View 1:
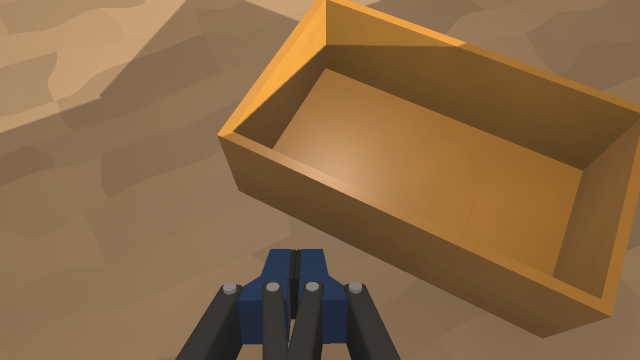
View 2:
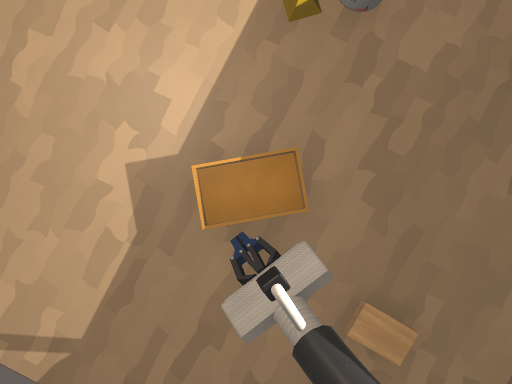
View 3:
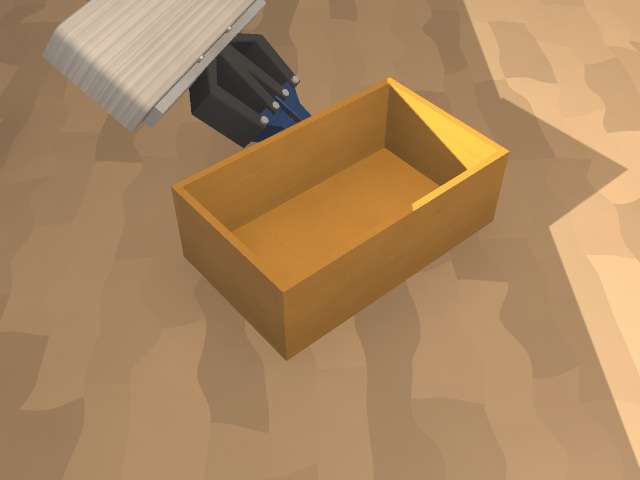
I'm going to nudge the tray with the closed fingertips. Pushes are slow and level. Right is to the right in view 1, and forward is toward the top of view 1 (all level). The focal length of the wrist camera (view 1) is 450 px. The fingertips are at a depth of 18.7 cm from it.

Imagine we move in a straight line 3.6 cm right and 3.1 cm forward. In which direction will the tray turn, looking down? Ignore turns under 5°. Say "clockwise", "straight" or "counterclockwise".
straight
